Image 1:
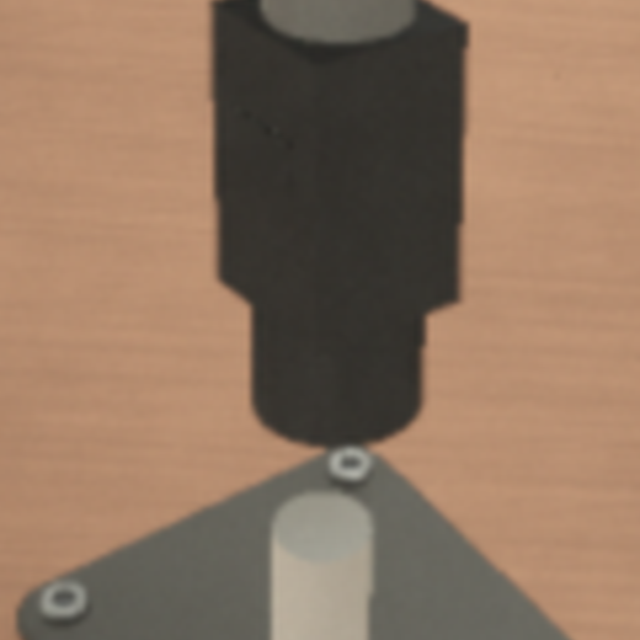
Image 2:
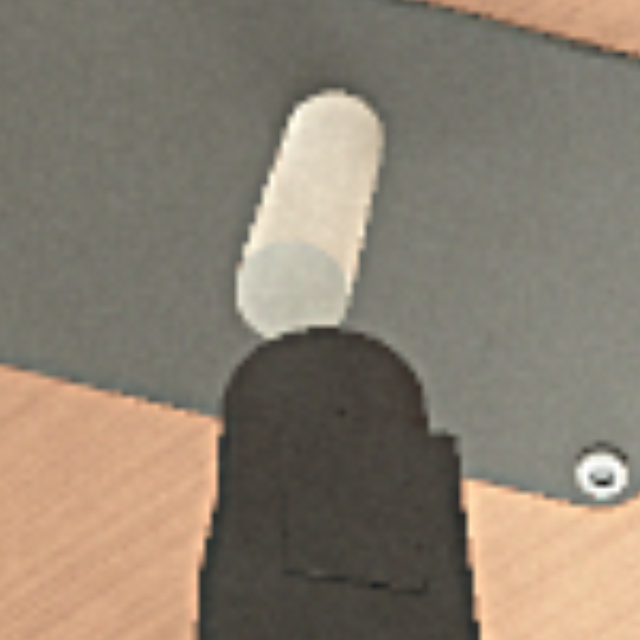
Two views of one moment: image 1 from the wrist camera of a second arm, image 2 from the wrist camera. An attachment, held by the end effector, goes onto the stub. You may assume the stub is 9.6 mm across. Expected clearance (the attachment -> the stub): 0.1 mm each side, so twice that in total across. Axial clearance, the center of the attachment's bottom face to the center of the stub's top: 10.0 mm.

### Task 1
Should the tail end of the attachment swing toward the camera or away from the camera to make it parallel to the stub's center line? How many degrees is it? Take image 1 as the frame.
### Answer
8° toward

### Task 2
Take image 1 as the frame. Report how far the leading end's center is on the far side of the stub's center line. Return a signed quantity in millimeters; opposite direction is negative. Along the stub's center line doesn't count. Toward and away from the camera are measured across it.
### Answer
6.8

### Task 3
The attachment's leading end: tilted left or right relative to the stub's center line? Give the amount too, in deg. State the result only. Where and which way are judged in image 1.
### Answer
1° right

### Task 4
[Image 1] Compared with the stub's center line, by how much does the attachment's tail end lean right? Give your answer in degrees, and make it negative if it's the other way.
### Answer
-1

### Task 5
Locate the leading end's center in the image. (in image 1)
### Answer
(338, 402)

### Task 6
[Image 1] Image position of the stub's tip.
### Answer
(322, 526)

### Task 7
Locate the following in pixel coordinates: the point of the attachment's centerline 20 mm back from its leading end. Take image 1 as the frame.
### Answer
(338, 221)

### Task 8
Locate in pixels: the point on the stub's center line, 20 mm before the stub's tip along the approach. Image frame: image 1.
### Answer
(325, 369)

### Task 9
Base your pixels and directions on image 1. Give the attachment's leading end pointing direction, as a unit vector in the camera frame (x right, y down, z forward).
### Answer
[-0.06, 0.89, 0.46]

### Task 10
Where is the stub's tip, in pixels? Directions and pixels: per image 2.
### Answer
(292, 292)

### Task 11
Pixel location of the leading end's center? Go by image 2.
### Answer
(323, 413)

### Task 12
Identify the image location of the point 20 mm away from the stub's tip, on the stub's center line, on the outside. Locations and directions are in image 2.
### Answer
(261, 405)

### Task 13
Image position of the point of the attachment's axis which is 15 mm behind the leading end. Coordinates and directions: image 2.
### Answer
(326, 524)

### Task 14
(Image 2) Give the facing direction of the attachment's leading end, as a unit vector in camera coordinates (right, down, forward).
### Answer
[-0.12, -0.52, 0.85]

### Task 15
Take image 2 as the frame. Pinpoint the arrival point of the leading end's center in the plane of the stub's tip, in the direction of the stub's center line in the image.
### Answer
(335, 357)

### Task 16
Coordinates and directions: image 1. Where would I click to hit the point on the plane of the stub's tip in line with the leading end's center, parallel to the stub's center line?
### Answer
(336, 477)

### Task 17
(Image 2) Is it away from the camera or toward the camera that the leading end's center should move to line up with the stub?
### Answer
toward

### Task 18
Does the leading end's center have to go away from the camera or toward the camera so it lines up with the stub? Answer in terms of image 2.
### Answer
toward
